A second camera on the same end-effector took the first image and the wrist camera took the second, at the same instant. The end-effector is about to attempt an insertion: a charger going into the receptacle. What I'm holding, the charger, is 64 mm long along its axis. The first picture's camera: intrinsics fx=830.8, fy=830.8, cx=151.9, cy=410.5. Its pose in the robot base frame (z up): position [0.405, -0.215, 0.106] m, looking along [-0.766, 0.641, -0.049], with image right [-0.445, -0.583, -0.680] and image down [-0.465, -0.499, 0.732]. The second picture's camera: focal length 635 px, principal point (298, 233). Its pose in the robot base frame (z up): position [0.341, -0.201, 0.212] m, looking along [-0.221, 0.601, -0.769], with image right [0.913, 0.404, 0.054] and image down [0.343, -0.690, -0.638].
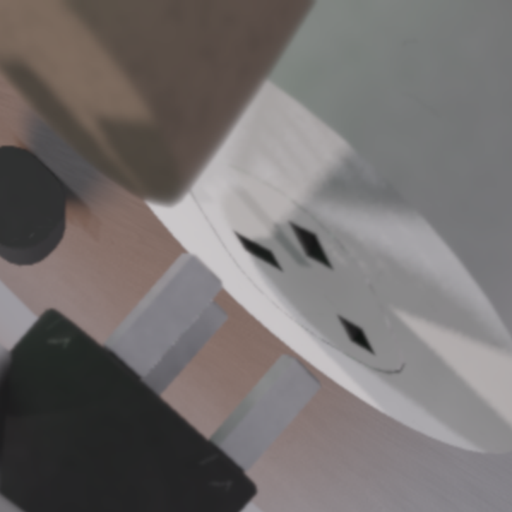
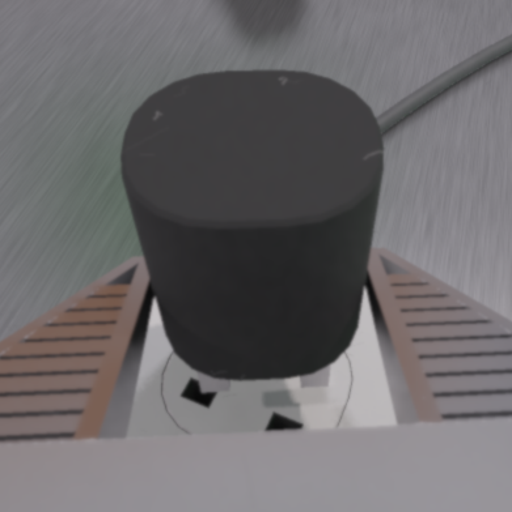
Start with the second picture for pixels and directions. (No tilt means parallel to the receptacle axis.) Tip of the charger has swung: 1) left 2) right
2
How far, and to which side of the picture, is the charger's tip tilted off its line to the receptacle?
2° to the right
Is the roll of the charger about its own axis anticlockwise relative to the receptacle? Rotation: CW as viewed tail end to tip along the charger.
yes
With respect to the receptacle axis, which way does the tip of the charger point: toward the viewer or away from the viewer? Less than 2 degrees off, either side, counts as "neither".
neither
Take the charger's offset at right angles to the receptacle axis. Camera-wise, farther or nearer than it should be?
Farther
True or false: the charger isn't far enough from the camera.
False
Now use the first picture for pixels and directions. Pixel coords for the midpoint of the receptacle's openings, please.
(290, 268)
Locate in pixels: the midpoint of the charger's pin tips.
(230, 310)
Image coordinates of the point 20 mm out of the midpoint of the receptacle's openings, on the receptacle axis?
(201, 364)
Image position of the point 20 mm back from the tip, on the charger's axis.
(144, 408)
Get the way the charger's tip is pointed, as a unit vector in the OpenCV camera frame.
[0.66, -0.75, 0.02]
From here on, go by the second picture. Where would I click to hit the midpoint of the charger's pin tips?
(264, 345)
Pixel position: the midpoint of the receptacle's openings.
(258, 376)
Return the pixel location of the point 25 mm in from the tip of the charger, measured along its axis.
(260, 282)
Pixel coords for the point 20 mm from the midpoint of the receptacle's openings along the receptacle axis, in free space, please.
(258, 334)
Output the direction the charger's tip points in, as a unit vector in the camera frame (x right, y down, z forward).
[-0.01, 0.65, 0.76]
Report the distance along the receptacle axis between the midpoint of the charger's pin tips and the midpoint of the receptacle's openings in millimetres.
10.5 mm
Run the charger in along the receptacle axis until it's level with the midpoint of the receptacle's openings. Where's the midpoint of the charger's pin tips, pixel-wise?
(263, 366)
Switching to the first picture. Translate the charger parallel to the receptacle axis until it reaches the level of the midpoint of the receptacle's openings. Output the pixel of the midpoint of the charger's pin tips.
(276, 260)
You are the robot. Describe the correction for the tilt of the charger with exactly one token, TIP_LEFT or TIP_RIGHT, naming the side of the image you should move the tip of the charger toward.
TIP_RIGHT
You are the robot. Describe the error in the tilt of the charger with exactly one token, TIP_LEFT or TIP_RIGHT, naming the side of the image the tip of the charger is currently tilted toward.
TIP_LEFT
